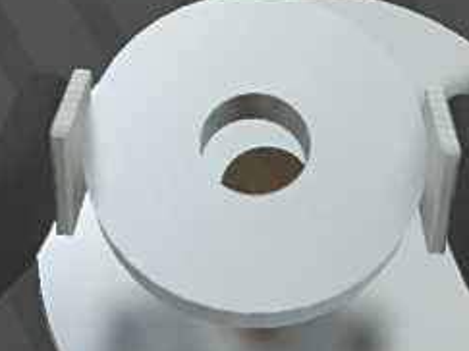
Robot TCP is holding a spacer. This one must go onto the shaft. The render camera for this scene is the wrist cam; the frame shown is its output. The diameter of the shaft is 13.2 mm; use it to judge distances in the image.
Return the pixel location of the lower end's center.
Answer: (253, 167)
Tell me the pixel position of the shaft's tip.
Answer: (267, 184)
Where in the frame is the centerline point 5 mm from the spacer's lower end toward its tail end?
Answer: (254, 153)
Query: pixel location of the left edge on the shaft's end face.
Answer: (234, 182)
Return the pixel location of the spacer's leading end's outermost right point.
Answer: (416, 178)
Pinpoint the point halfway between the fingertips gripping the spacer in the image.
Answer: (255, 126)
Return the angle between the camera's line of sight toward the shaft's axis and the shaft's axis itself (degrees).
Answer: 20.5 degrees
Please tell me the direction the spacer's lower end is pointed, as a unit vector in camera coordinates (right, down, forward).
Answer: [-0.01, 0.40, 0.92]
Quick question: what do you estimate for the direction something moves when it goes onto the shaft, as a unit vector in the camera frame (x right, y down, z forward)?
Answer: [0.00, 0.40, 0.92]
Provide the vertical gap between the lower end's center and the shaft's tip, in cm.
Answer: 0.61 cm
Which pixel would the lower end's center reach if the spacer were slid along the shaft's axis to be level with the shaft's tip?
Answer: (252, 183)
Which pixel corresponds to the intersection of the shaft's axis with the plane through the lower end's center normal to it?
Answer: (268, 168)
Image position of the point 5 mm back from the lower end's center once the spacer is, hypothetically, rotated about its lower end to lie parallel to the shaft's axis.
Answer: (254, 153)
